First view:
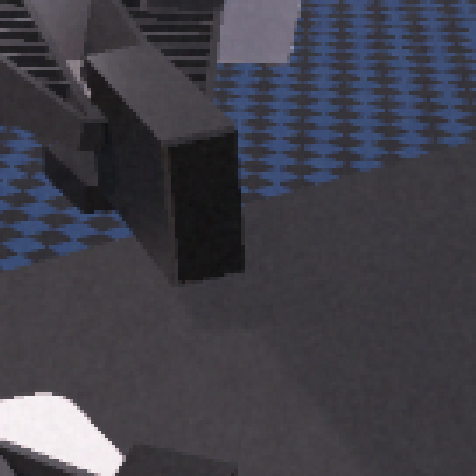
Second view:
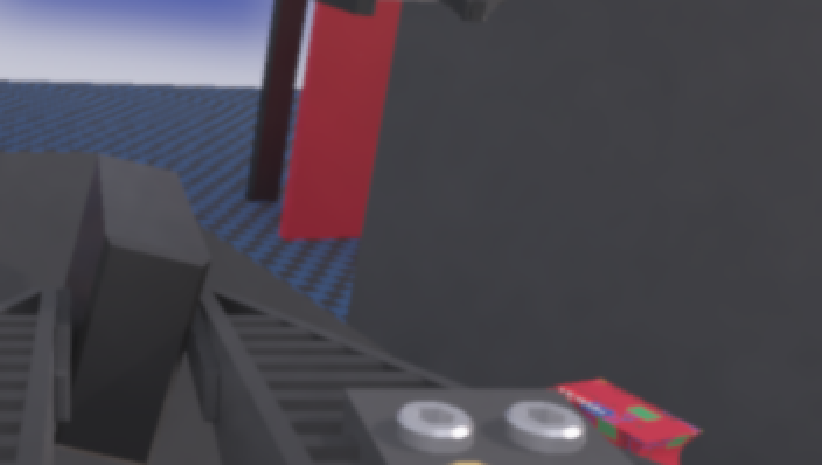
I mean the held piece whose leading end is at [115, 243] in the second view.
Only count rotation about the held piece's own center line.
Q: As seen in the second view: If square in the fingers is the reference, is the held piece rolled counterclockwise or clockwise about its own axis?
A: Clockwise

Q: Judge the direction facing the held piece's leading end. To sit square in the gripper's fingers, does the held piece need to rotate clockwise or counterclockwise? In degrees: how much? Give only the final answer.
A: Clockwise, 14°

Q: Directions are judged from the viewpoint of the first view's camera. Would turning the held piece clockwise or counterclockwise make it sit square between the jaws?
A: Clockwise

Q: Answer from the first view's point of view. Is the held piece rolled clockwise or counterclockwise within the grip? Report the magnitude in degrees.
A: Counterclockwise, 14°
